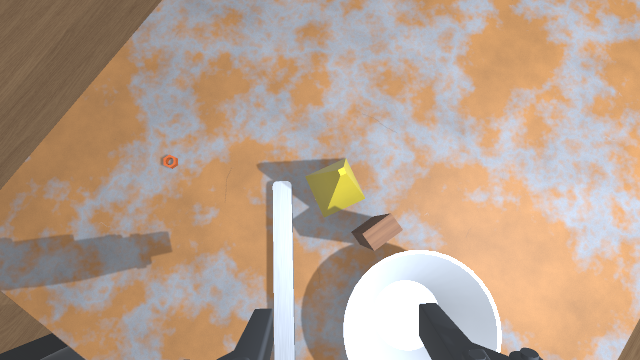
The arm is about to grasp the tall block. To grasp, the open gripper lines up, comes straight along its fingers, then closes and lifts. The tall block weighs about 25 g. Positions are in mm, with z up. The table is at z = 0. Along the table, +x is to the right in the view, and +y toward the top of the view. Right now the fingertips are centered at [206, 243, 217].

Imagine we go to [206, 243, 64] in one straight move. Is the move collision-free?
Yes.
